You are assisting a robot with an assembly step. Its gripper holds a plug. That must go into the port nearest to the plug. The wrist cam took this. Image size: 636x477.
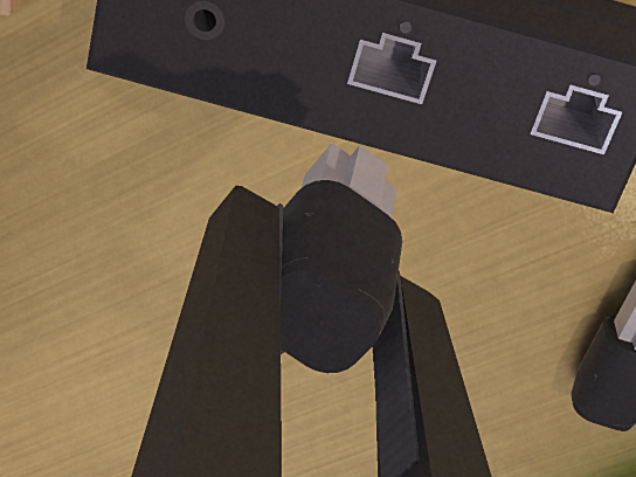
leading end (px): (351, 180)
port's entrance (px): (391, 72)
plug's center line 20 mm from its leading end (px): (333, 253)
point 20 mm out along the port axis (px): (386, 120)
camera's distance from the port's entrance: 19.4 cm
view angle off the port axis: 22 degrees
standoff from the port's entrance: 35.5 mm
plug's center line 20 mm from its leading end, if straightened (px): (340, 251)
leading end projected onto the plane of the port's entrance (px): (365, 85)
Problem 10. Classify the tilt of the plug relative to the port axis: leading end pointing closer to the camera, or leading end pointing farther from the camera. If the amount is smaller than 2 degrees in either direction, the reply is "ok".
ok
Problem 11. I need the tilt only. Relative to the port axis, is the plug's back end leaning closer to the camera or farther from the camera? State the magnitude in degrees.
1 degree farther
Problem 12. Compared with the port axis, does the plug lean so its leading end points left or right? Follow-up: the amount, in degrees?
2 degrees right
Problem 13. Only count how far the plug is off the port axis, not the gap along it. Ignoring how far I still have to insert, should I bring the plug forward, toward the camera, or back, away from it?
I should bring it forward.
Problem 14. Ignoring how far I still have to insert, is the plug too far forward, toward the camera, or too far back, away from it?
It's too far back.
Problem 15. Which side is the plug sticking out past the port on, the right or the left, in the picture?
left
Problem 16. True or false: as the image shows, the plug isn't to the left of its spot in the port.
False
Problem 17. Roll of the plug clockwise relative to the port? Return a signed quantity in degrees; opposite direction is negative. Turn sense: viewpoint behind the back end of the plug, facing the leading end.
21
